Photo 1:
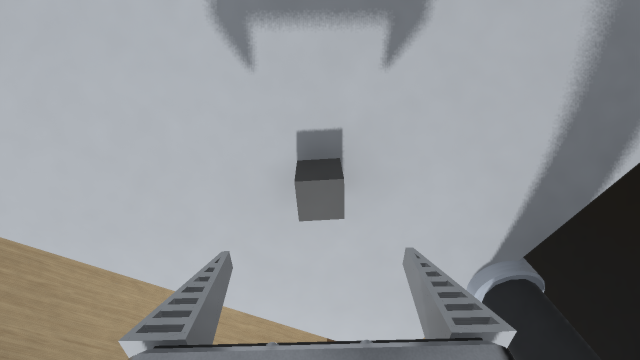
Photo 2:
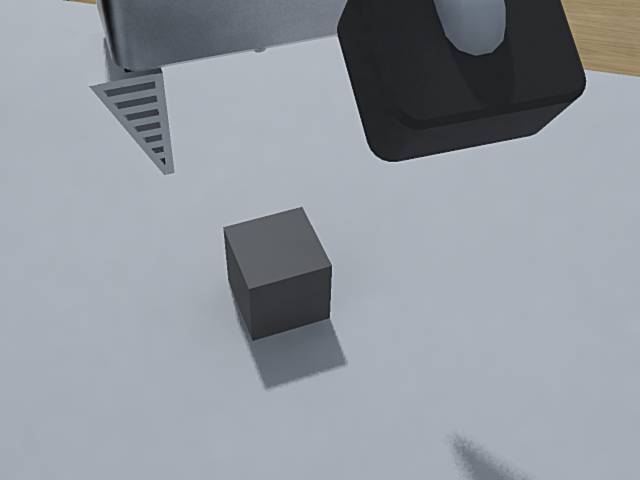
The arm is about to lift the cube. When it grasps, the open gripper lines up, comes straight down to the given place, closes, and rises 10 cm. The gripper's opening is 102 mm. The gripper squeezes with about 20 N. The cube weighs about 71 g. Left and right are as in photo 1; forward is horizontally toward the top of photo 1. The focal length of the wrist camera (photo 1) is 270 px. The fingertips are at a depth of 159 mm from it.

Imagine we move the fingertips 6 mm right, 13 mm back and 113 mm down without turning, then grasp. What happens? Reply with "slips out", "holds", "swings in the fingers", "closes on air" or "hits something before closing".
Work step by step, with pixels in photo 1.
Open fingertips: [270, 182] and [374, 180]
Their height above the table: 16 mm
Way in: clear.
The fingers overlap it by 27 mm from their tips.
Width at the pads: 42 mm
Once gripped, the pads press on it head-on.
Weight: about 71 g
Center of mass: [320, 188], 4 mm horizontally from the middle of where it's gripped
The pads can hold that.
Answer: holds
